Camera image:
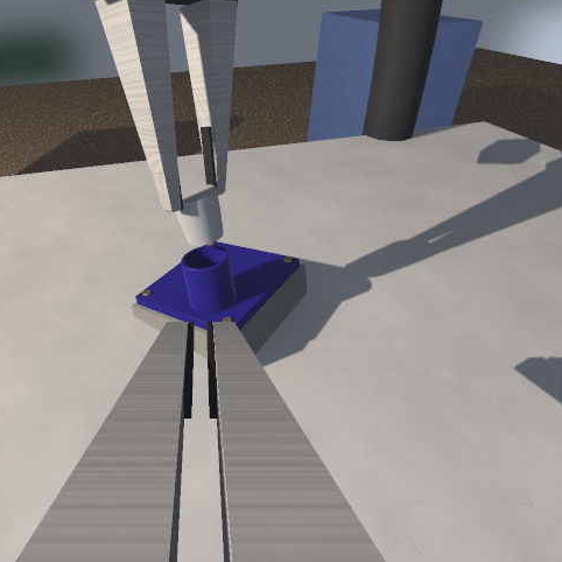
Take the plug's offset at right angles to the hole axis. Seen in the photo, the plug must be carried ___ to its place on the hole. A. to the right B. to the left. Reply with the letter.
B
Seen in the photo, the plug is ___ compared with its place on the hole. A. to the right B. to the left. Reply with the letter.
A
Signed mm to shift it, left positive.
2.6 mm
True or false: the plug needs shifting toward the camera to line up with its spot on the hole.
True
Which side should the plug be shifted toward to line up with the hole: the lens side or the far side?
the lens side
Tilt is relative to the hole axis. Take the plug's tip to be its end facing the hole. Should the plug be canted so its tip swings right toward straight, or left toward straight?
Left
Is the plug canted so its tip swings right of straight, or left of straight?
Right
